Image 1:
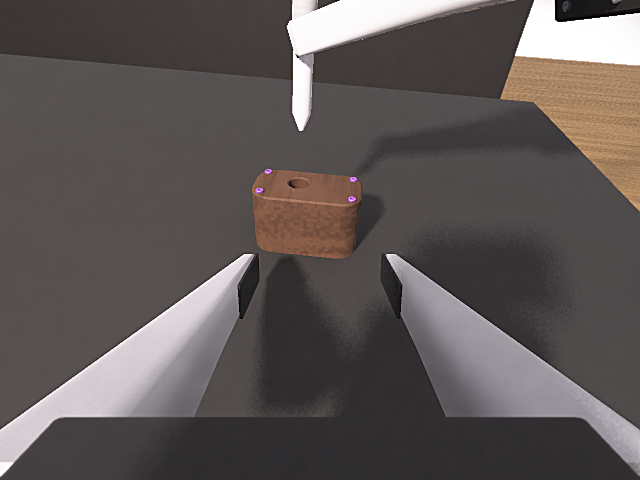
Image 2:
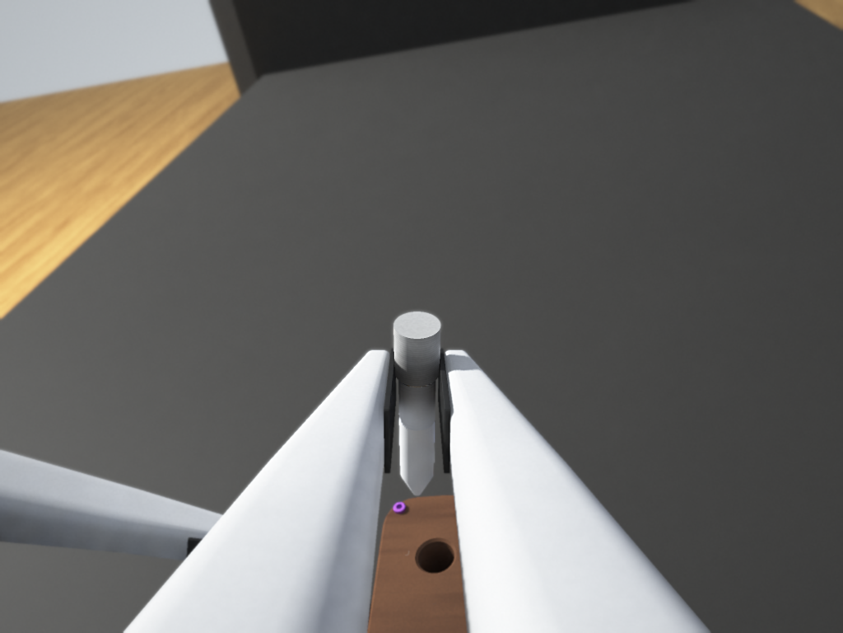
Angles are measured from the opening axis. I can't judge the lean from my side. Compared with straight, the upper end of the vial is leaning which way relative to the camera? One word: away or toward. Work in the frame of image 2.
toward
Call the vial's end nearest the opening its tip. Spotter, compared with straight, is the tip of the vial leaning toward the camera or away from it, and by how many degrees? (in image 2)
Away from the camera, 2.7°
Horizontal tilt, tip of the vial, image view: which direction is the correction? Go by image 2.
Right
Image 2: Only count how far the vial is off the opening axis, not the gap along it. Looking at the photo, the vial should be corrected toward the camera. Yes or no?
No
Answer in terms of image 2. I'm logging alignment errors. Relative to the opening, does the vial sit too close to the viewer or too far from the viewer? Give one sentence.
It sits too close to the viewer.
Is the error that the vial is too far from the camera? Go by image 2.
No
